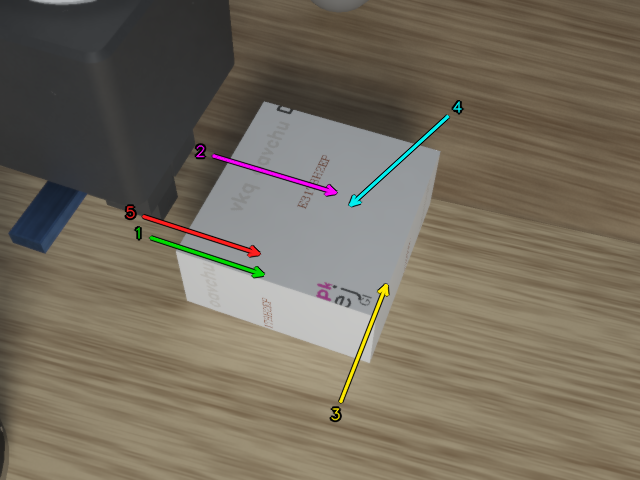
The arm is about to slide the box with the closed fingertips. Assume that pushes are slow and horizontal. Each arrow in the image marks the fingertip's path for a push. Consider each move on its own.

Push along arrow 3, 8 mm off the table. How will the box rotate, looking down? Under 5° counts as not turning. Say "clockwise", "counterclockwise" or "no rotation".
counterclockwise

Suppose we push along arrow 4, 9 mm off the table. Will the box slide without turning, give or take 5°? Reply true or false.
true
